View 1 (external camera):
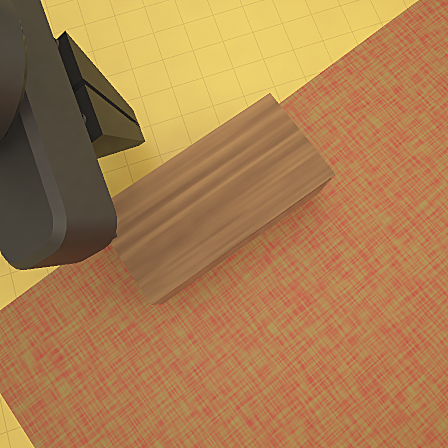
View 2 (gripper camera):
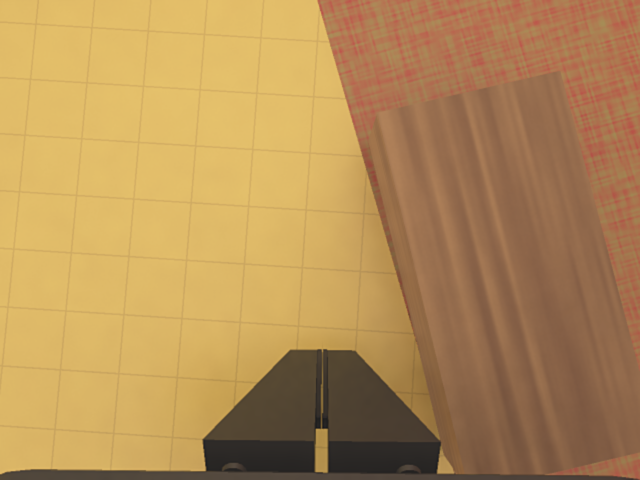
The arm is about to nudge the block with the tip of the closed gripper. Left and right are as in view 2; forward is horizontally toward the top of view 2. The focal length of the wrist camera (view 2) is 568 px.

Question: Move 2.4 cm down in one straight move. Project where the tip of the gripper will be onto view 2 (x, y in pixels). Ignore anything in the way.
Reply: (322, 344)

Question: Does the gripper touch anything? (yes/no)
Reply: yes

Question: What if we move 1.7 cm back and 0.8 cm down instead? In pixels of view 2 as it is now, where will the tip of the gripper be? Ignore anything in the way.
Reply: (322, 408)
